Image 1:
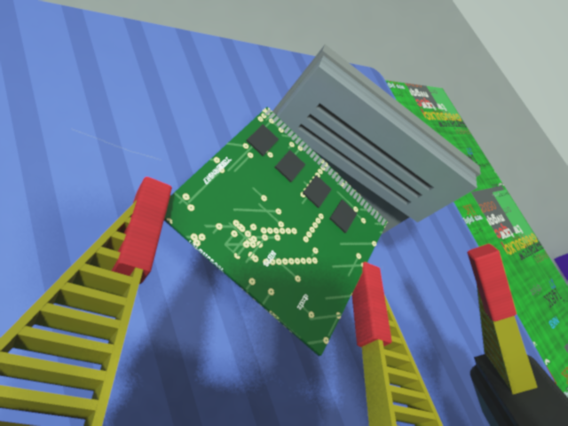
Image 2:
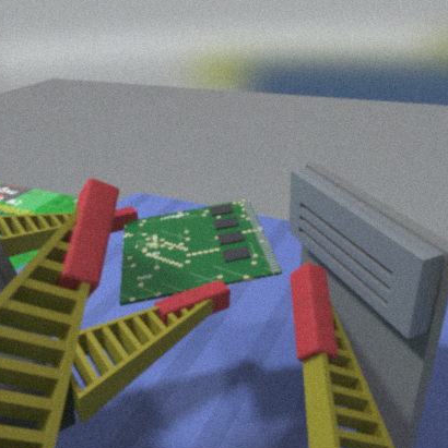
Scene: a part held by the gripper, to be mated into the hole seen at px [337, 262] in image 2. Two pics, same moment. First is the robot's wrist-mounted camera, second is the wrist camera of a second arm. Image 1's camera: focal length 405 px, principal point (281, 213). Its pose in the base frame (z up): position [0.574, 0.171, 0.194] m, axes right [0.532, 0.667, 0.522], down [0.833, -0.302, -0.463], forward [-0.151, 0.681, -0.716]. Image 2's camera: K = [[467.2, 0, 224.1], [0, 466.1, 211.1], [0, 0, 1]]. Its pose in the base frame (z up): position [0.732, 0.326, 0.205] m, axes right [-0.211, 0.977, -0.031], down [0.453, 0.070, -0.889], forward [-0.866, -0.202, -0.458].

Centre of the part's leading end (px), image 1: (327, 166)
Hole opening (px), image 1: (356, 166)
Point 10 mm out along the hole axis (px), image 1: (354, 180)
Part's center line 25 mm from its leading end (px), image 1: (300, 203)
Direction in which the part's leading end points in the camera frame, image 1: [0.48, -0.62, 0.62]
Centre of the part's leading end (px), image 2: (263, 231)
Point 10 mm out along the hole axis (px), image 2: (318, 267)
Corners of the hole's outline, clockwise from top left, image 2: (299, 226), (388, 302), (386, 308), (298, 231)
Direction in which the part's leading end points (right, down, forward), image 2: [0.98, -0.18, 0.08]
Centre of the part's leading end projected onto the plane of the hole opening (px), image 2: (314, 219)
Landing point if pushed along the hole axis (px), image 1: (338, 126)
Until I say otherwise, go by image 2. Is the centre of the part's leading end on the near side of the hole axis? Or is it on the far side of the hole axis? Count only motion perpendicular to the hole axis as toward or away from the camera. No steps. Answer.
Far side
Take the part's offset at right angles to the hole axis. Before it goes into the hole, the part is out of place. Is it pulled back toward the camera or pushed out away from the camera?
Pushed out
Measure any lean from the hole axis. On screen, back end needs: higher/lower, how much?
Lower, 3.5°
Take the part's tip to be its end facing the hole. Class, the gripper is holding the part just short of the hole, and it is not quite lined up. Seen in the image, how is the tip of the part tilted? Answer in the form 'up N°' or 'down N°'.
down 3.5°
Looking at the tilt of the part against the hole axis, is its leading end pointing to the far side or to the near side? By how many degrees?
14.1° to the near side
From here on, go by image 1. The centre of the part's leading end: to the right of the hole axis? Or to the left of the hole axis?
Left
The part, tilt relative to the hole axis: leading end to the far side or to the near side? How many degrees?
2.0° to the far side
